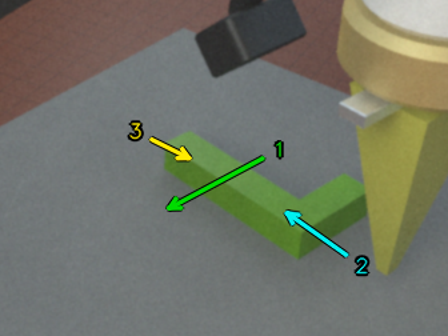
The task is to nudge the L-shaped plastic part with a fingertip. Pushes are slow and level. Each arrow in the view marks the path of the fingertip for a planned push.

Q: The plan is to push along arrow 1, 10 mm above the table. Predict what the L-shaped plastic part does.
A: It slides, and turns counterclockwise by about 50° (seen from above).
